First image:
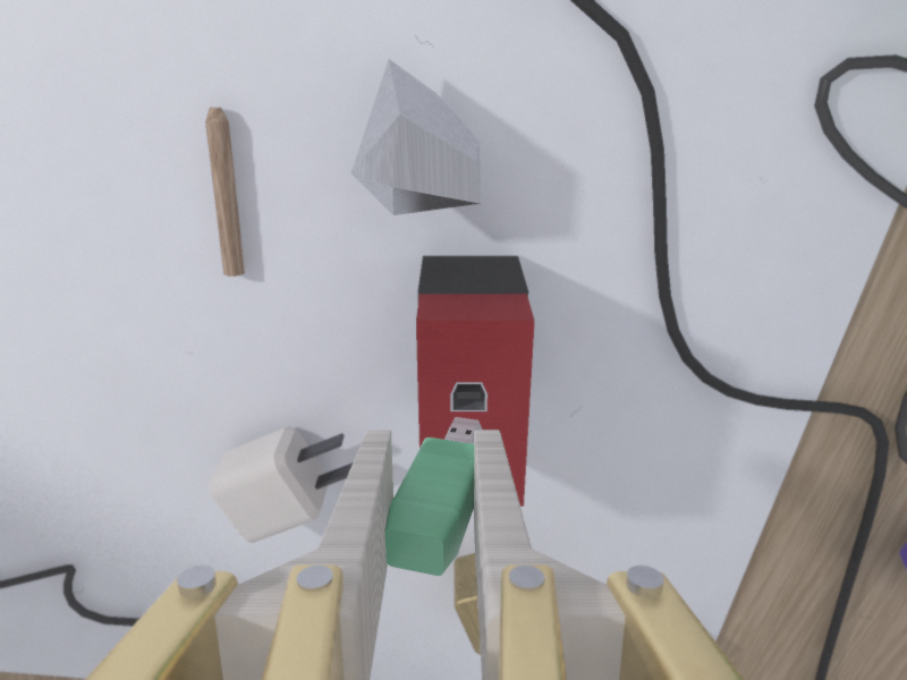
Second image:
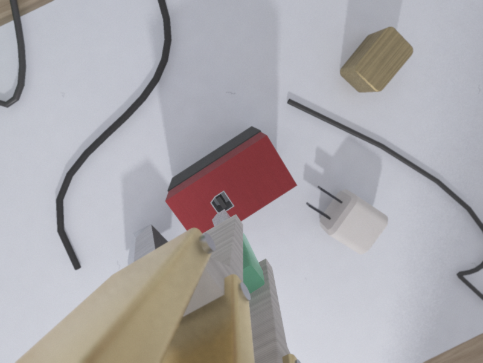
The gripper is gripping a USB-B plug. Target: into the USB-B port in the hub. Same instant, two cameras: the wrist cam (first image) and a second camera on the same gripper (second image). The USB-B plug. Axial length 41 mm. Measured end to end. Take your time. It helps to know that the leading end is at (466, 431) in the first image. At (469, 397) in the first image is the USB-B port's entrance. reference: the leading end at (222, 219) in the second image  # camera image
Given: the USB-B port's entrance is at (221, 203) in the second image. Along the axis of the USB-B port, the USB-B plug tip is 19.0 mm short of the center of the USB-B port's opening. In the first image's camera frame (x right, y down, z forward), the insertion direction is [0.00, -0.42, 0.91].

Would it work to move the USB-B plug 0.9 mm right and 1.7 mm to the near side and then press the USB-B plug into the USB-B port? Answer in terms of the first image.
Not yet. That move goes the wrong way. Swing the USB-B plug's tail end 15° right, pivoting on its leading end. Move the USB-B plug 0.9 mm right and 1.7 mm to the far side. Then guide it straight in.
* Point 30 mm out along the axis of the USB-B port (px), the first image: (471, 464)
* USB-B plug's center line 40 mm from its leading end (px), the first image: (415, 549)
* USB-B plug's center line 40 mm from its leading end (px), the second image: (246, 279)
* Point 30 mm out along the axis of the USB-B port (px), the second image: (225, 224)
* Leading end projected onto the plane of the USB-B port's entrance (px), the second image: (219, 206)
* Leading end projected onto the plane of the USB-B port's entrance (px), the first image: (465, 391)
